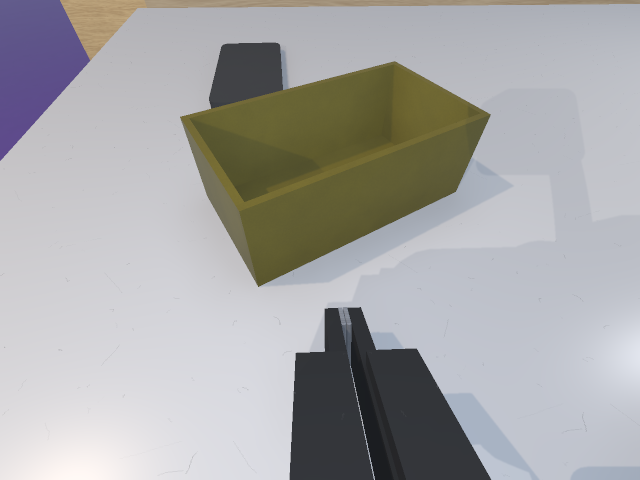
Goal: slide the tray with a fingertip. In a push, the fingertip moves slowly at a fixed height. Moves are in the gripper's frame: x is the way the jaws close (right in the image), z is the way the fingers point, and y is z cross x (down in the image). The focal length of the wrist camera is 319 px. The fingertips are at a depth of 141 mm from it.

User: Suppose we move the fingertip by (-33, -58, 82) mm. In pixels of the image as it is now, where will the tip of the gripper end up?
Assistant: (276, 180)

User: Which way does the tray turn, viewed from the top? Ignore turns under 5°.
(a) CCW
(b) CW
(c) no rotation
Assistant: b

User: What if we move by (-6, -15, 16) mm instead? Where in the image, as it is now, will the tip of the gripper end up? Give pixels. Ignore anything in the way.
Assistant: (325, 281)

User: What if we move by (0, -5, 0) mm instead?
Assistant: (342, 317)
